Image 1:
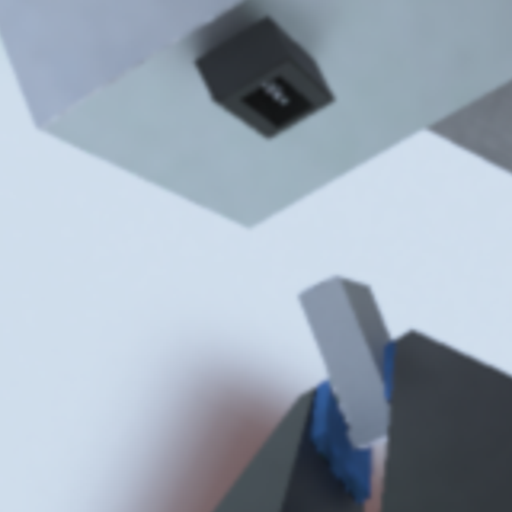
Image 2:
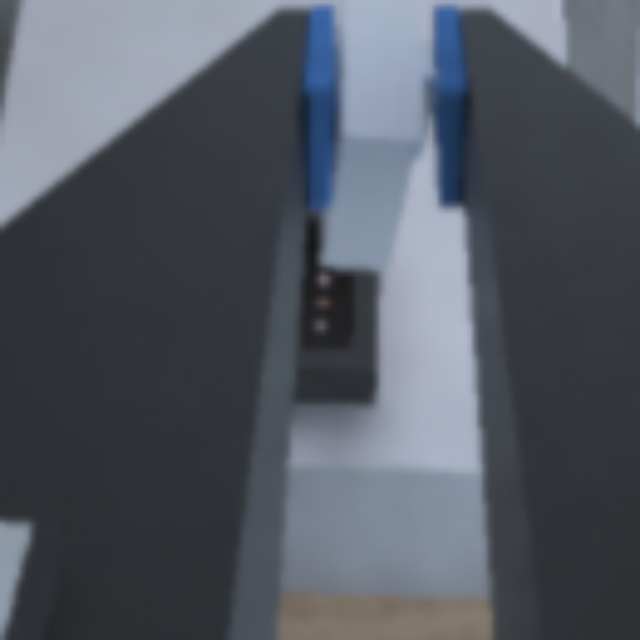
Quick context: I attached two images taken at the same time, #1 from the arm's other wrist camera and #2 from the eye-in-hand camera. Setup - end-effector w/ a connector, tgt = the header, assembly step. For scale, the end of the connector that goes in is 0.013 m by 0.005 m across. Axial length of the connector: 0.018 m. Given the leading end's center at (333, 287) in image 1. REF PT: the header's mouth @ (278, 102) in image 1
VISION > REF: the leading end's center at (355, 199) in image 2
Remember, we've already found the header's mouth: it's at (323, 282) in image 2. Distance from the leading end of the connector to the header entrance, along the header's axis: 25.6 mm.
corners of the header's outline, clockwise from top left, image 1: (238, 99), (280, 74), (315, 106), (277, 128)
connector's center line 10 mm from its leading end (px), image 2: (370, 121)
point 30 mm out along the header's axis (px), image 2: (326, 92)
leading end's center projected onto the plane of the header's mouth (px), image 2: (349, 351)
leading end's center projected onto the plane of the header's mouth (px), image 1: (240, 97)
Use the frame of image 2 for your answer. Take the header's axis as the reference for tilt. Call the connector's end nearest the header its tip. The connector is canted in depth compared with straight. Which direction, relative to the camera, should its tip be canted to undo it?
Away from the camera
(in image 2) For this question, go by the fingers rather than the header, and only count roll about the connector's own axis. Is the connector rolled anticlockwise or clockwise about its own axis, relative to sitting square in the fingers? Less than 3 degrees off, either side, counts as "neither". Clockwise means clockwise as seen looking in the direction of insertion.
neither
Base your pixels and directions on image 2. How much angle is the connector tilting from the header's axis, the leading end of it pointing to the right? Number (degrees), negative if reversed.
-5
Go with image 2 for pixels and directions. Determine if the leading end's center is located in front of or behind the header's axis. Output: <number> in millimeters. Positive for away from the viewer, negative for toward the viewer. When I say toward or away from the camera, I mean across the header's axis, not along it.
-7
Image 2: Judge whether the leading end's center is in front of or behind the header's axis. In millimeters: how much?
7 mm in front
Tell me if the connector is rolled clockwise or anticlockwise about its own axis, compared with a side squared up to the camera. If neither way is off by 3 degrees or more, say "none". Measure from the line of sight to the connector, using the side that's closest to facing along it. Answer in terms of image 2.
anticlockwise
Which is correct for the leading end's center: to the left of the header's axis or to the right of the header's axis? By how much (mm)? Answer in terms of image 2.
3 mm right
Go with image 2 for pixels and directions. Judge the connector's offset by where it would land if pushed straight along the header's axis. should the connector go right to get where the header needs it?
no
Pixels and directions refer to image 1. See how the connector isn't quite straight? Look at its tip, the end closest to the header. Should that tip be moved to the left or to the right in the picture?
Left
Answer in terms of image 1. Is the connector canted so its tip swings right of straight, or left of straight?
Right
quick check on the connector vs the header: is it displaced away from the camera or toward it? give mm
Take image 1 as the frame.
toward the camera, 6 mm
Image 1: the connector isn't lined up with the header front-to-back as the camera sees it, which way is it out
forward, toward the camera
